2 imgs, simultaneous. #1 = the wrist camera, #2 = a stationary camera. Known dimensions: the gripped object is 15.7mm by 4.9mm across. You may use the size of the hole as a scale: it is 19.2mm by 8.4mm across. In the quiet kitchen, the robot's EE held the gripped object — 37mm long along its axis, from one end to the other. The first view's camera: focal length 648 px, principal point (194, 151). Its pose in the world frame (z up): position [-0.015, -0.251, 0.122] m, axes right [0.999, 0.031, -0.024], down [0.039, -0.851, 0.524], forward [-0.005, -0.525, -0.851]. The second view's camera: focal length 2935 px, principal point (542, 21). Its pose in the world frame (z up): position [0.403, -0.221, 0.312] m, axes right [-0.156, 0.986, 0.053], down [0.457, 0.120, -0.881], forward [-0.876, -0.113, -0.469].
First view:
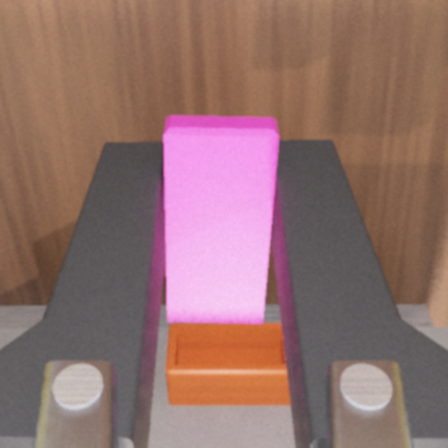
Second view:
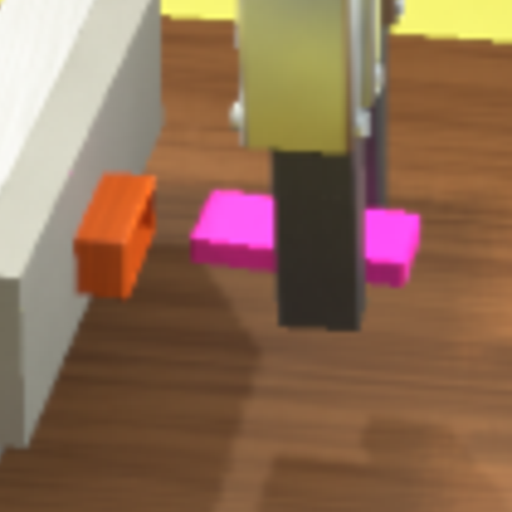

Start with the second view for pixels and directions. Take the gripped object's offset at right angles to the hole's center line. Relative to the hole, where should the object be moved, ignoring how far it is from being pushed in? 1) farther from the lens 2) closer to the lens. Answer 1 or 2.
2
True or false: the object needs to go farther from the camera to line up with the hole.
False
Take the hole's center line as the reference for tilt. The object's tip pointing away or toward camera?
away
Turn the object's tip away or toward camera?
toward
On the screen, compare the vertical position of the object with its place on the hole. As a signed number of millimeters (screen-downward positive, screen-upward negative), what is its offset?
-3 mm
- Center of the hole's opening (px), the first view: (229, 345)
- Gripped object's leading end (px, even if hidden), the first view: (214, 314)
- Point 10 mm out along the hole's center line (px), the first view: (229, 304)
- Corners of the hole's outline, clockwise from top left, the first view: (177, 328), (281, 327), (285, 364), (174, 364)
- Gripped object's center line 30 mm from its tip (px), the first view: (219, 165)
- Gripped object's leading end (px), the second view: (199, 225)
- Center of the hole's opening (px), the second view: (141, 237)
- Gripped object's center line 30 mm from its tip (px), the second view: (372, 246)
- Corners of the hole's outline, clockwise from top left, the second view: (153, 187), (153, 228), (129, 288), (128, 246)
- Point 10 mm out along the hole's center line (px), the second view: (199, 242)
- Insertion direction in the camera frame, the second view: [-0.99, -0.09, 0.06]
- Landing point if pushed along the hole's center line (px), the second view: (144, 220)
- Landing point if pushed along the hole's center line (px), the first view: (215, 353)
